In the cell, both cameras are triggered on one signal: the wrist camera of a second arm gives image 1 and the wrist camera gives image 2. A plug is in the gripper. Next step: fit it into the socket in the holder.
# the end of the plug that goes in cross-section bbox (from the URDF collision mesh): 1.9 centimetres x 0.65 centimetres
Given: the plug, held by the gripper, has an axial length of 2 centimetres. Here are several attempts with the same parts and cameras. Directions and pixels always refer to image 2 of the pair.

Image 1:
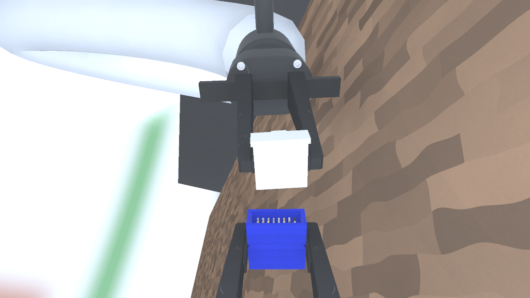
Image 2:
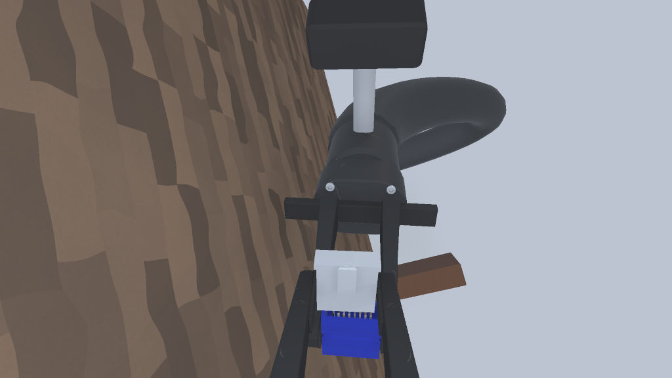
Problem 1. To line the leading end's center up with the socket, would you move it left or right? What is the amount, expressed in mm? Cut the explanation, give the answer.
Right, 2 mm

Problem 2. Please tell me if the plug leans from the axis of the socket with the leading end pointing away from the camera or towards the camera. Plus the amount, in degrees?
Towards, 3°

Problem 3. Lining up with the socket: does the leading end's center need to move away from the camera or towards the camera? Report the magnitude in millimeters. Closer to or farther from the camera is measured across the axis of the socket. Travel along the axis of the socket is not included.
Away, 6 mm

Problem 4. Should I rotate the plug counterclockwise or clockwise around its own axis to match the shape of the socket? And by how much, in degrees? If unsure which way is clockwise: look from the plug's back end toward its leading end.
Clockwise, 3°
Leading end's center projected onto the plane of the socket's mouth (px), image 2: (345, 324)

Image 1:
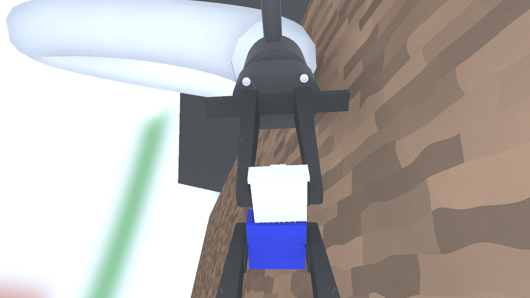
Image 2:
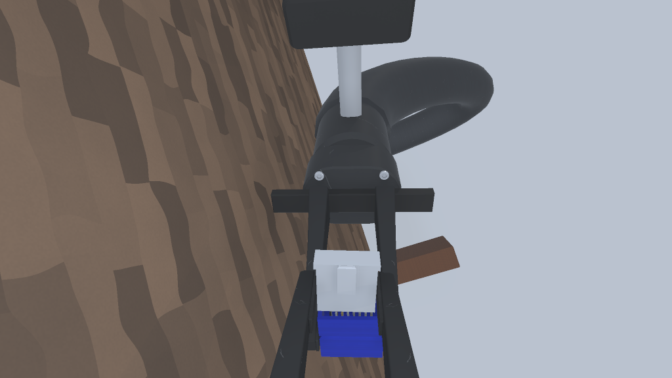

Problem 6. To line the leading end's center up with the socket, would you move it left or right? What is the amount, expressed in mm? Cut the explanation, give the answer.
Right, 2 mm

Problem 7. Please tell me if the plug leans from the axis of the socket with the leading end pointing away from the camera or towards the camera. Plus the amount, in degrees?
Towards, 5°

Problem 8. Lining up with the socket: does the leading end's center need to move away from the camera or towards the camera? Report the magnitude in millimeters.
Towards, 1 mm

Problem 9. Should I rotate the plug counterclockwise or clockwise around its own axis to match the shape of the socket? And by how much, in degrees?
0°
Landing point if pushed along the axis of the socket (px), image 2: (346, 306)

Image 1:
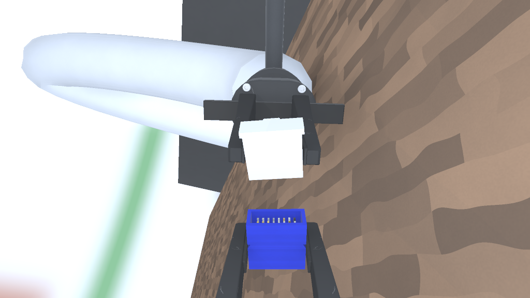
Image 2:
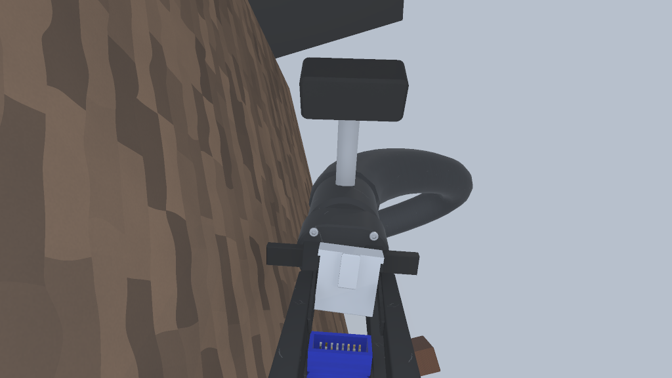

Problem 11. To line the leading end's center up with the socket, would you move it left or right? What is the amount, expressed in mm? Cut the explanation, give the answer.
0 mm

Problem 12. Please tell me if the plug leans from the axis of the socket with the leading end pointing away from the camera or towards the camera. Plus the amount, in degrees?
Towards, 11°

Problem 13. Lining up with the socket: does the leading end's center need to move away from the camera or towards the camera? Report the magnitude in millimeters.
Away, 3 mm

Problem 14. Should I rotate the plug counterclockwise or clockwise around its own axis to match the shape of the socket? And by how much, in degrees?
Counterclockwise, 1°
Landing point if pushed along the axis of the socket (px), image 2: (339, 349)

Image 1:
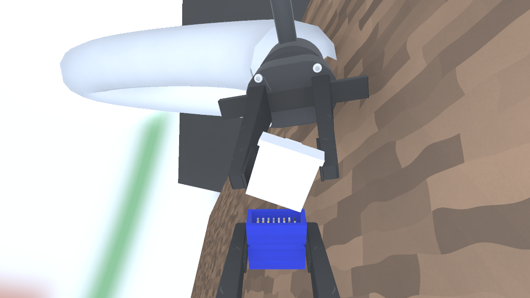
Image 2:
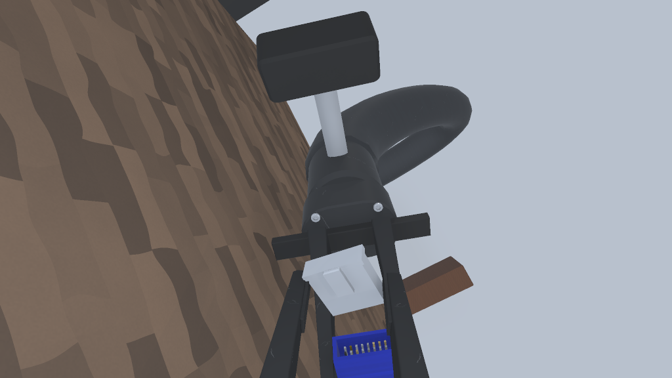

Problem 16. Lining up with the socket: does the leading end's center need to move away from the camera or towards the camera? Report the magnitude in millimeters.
Towards, 6 mm

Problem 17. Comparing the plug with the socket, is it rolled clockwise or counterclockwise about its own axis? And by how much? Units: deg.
Clockwise, 9°
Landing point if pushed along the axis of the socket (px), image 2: (364, 328)
